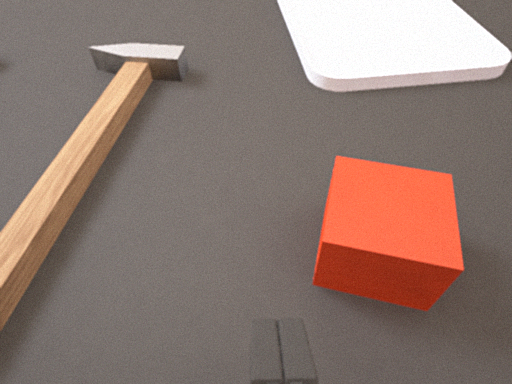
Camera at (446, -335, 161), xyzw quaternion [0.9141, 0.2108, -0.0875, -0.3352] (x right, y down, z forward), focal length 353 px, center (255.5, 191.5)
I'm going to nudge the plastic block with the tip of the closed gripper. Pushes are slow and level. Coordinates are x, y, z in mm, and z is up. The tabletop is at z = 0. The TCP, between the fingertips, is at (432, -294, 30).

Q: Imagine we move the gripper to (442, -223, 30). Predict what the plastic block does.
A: It slides, and turns clockwise by about 25° (seen from above).

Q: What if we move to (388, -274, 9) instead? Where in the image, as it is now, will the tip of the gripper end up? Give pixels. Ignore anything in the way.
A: (208, 272)

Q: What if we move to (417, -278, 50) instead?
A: (259, 259)
